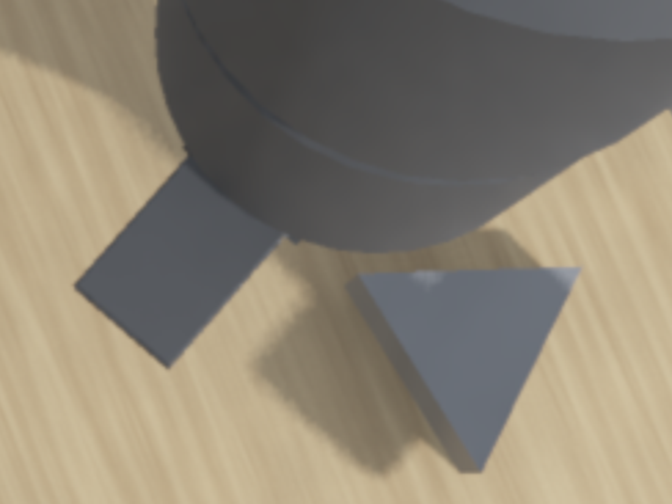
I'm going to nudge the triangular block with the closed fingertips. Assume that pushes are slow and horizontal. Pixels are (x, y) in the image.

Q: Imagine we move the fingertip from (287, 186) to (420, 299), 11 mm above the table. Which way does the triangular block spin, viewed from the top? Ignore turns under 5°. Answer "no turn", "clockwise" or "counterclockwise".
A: counterclockwise
